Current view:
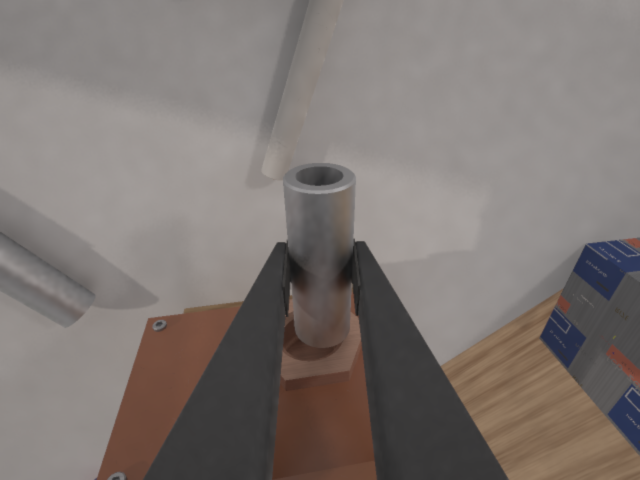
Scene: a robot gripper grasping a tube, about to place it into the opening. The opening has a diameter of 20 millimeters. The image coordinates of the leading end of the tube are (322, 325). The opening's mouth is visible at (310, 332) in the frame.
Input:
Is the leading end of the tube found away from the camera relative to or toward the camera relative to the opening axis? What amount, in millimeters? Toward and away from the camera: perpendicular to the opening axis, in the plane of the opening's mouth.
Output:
Away, 0.6 mm
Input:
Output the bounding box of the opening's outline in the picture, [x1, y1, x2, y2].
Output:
[280, 310, 339, 356]
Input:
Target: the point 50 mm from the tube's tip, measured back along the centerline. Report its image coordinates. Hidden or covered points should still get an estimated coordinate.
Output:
(319, 192)
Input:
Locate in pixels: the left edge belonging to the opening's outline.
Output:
(280, 333)
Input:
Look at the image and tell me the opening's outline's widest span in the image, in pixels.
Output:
58 px
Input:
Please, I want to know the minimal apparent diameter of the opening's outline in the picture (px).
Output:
45 px
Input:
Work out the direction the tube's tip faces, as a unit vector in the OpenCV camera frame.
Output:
[0.02, 0.83, 0.55]
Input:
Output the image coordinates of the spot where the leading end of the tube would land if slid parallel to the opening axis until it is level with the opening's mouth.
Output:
(322, 330)
